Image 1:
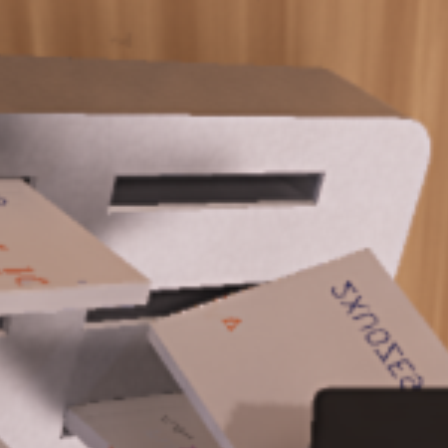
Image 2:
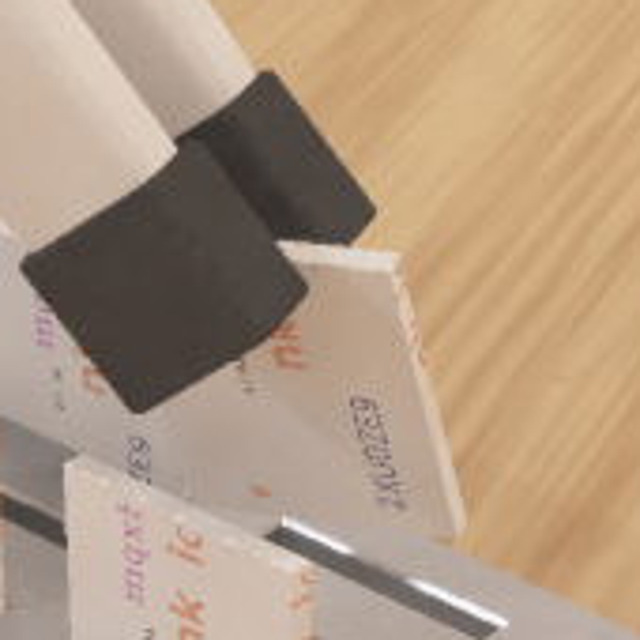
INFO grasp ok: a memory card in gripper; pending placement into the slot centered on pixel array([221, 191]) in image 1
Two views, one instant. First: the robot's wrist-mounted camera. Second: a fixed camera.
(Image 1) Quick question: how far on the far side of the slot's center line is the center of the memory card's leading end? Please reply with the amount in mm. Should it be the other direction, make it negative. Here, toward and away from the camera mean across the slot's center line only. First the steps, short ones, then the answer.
Image 1: leading end at (260, 289), slot at (221, 191)
Image 2: leading end at (329, 513), slot at (379, 577)
Let g be the gap along the axis, d the offset away from image 1's camera, and s the offset downward in image 1
s ≈ 5.5 mm
In image 1 it looks 8.1 mm out along the axis: 0.71 g + 0.71 d - 0.02 s = 8.1
In image 2 it looks 5.4 mm out along the axis: 0.82 g - 0.53 d - 0.21 s = 5.4
Solving: g = 9.4 mm, d = 2.2 mm
Final answer: 2.2
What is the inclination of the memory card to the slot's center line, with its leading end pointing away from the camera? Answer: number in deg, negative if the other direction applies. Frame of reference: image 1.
-10
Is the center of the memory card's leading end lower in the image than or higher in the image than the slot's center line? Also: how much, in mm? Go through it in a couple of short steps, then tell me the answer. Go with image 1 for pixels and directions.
Leading end at (260, 289), slot at (221, 191)
Gap along the axis ≈ 9.4 mm
Pushed straight in, it lands at (202, 247)
Its miss has a component of 56.7 px toward the bottom of the picture
Scale that way ≈ 10.38 px/mm
Offset = 56.7 / 10.38 = 5.5 mm
Final answer: Lower, 5.5 mm
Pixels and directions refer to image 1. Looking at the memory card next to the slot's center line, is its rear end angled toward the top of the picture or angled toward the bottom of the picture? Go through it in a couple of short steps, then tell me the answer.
Leading end at (260, 289)
10 mm back along its center line: (315, 366)
If it were straight, that would be at (326, 338)
The difference has a component of 29.7 px toward the bottom of the picture
At about 10.94 px/mm, that's 29.7 / 10.94 = 2.7 mm
Its rear end leans asin(2.7 / 10) = 16° that way, so its leading end points toward the top of the picture
Final answer: Down
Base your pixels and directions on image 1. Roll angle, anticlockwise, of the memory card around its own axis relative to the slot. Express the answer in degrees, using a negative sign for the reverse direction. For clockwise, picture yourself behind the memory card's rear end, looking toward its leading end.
19
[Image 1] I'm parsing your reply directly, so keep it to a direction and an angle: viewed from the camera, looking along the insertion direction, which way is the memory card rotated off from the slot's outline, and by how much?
counterclockwise 19°
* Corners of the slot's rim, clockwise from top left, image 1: (118, 178), (321, 175), (314, 202), (111, 208)
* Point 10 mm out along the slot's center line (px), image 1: (285, 235)
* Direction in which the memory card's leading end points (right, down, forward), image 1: [-0.54, -0.75, 0.38]
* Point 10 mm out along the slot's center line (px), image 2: (380, 481)
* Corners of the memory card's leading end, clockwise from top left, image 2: (202, 487), (466, 521), (459, 540), (193, 506)
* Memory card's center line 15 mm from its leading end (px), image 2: (292, 393)
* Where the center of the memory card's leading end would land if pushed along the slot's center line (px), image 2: (328, 604)
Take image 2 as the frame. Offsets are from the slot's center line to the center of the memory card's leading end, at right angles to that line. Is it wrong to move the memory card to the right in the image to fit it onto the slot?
No
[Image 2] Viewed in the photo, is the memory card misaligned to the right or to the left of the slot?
Left
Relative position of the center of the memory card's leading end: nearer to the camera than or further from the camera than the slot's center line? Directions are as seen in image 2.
Nearer
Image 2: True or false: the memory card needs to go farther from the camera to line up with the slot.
True
